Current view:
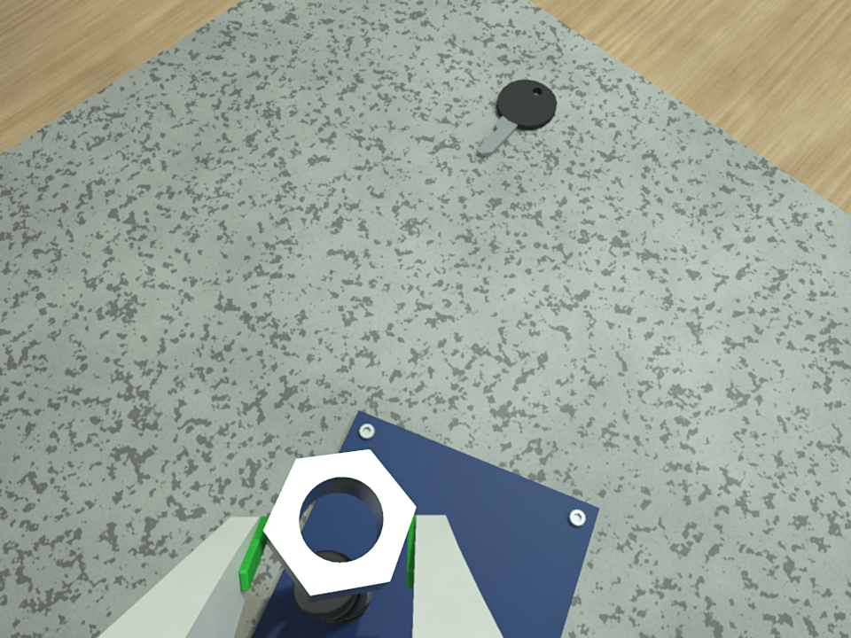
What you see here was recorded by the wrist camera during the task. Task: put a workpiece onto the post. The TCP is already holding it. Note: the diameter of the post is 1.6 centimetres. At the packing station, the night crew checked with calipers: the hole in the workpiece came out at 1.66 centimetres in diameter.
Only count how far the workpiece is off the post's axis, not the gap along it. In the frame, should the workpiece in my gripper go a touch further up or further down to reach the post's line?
down
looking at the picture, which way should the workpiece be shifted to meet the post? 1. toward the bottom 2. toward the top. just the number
1
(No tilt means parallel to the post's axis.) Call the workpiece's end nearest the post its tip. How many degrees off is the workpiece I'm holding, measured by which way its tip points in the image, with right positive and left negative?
-10°
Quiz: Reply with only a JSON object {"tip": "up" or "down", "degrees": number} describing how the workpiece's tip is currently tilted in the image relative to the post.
{"tip": "down", "degrees": 4}
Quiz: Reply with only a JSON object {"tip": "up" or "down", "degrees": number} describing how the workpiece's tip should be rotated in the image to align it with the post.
{"tip": "up", "degrees": 4}
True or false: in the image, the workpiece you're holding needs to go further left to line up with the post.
True
